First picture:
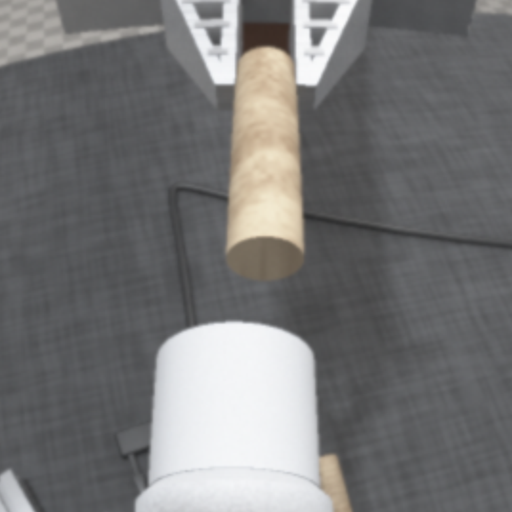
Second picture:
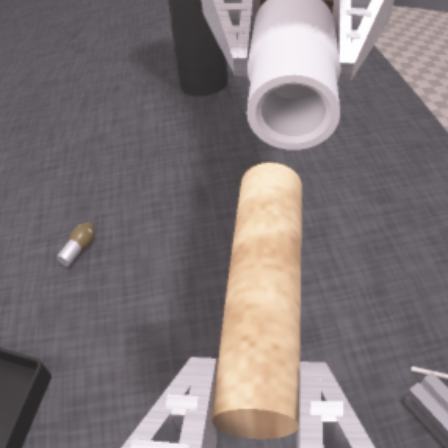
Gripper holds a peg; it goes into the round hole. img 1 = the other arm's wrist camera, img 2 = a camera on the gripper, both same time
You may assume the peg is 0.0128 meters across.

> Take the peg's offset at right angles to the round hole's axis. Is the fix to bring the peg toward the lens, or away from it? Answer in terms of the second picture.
Toward the lens, 3.6 mm.
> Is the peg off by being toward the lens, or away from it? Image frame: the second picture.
Away from the lens, 3.6 mm.
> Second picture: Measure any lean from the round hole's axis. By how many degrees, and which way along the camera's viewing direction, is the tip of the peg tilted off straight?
2° away from the camera
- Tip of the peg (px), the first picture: (265, 259)
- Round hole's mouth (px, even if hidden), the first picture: (235, 363)
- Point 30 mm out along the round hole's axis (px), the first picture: (238, 206)
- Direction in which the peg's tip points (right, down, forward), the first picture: [0.00, 0.92, -0.38]
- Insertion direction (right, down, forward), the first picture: [0.01, 0.91, -0.42]
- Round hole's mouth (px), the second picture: (293, 114)
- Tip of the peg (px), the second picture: (271, 186)
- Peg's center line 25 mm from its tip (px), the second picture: (264, 281)
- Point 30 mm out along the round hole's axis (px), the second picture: (292, 204)
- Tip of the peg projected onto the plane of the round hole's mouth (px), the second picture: (274, 125)
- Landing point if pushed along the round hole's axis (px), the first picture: (266, 374)
